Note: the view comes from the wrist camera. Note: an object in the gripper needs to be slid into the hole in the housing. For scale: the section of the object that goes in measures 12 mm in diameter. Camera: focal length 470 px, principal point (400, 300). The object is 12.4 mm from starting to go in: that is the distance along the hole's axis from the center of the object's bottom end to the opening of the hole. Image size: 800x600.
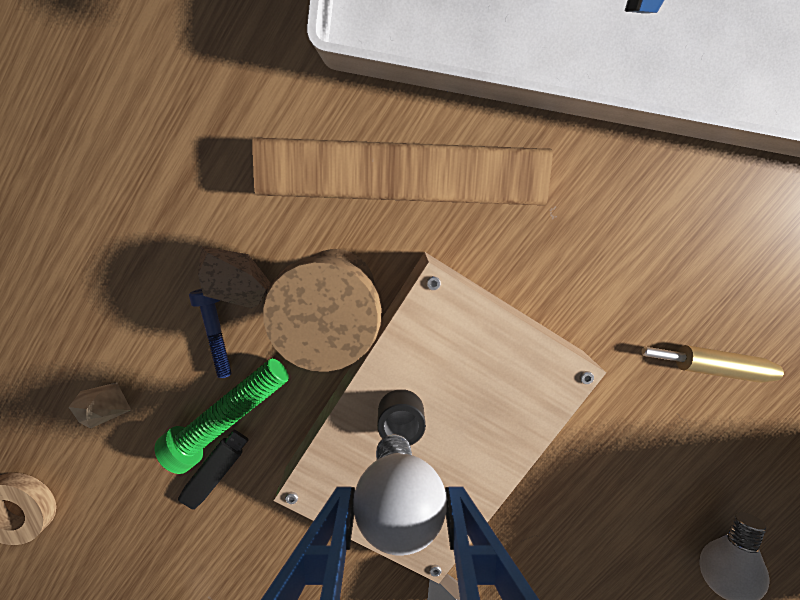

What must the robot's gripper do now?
Tilt the object's tail end 4 deg left, pivoting on its leading end. Shift the object 3.0 mm right and 1.4 mm toward the camera. Then slide it straight in.
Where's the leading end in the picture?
(393, 449)
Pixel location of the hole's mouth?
(401, 426)
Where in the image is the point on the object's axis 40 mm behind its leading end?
(404, 535)
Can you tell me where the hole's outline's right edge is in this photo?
(418, 426)
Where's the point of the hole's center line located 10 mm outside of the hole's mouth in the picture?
(402, 441)
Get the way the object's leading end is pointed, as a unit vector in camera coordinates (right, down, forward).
[-0.08, -0.24, 0.97]
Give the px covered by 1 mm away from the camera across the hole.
2.5
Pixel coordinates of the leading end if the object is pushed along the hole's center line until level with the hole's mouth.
(393, 430)
